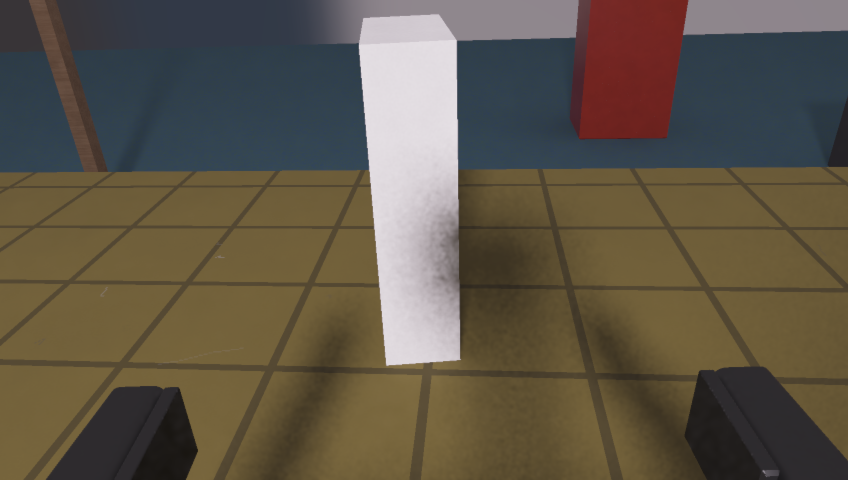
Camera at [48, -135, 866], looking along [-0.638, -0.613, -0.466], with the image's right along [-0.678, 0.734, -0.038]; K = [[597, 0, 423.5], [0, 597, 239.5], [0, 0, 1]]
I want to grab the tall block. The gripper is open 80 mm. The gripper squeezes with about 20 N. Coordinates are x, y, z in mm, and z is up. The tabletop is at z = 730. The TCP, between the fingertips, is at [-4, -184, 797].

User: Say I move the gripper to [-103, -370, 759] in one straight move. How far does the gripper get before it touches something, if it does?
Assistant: About 102 mm
